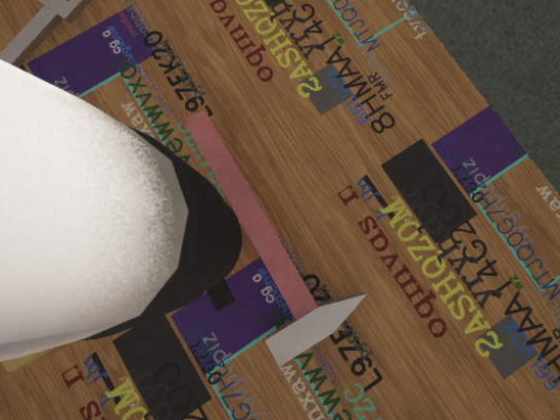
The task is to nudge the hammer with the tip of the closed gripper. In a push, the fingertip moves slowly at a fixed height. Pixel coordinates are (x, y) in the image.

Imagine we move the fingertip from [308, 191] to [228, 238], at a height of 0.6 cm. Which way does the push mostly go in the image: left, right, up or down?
left

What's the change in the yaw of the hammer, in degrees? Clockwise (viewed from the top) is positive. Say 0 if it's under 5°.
-28
